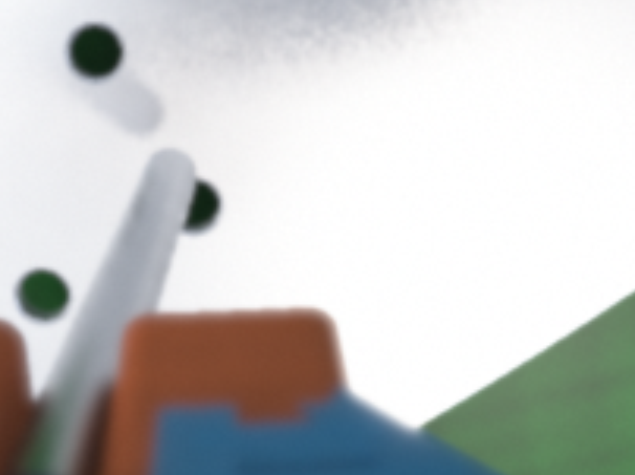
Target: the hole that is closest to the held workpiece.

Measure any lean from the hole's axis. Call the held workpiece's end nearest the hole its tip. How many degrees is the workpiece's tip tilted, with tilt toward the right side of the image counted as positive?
3°

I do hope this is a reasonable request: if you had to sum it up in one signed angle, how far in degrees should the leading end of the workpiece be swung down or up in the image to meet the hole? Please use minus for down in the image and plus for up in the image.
-4°

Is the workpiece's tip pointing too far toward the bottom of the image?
No

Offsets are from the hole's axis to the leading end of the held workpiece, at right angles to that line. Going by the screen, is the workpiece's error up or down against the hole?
The error is up on the screen.

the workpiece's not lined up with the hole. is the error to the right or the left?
to the left

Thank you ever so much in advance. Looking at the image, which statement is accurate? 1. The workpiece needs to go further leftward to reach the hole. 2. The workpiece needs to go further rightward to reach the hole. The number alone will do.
2

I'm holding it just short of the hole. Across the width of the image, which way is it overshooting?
To the left.
